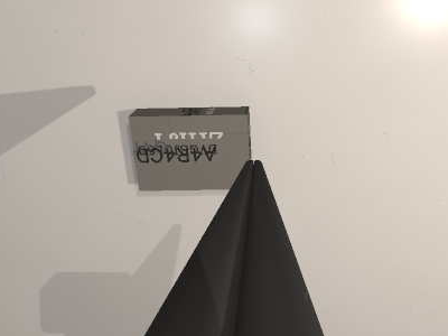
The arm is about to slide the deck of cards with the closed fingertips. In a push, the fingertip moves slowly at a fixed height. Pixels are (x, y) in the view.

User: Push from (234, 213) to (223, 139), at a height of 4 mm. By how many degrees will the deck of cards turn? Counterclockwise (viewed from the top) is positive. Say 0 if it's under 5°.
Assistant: 30
